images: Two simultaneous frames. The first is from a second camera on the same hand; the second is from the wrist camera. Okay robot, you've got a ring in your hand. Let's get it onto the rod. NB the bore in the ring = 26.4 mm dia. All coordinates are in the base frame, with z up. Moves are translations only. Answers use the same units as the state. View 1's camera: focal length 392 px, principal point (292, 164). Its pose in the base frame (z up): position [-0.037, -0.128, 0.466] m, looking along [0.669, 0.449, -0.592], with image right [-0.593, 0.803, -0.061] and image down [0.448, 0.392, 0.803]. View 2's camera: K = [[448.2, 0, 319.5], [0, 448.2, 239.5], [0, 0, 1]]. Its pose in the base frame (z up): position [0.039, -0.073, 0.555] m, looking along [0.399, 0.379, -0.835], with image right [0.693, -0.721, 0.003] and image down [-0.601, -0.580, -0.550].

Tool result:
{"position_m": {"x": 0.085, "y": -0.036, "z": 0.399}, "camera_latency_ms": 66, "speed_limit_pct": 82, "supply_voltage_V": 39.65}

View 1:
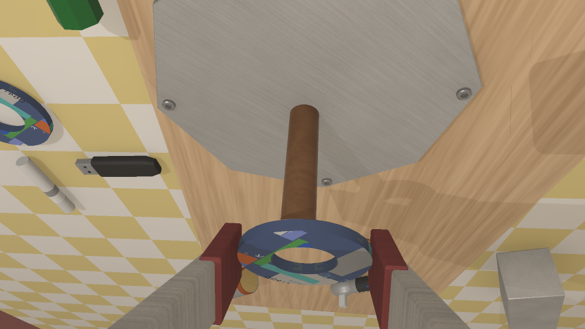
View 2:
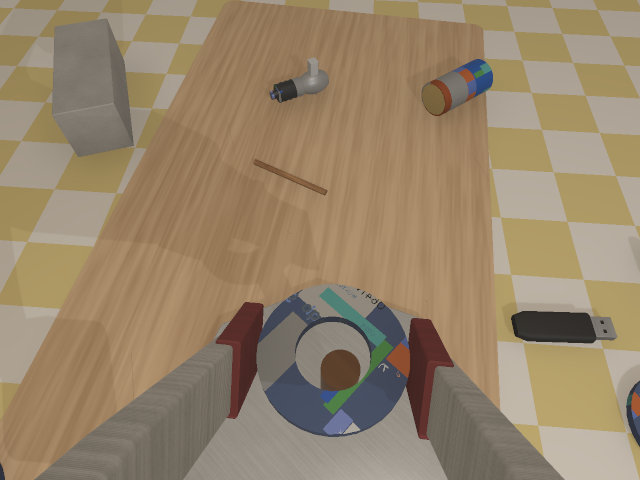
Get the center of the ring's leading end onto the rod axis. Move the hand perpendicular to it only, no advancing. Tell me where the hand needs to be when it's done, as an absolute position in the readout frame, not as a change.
{"x": 0.087, "y": -0.039, "z": 0.399}
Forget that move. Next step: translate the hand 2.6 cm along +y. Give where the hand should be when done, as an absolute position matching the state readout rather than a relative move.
{"x": 0.085, "y": -0.010, "z": 0.399}
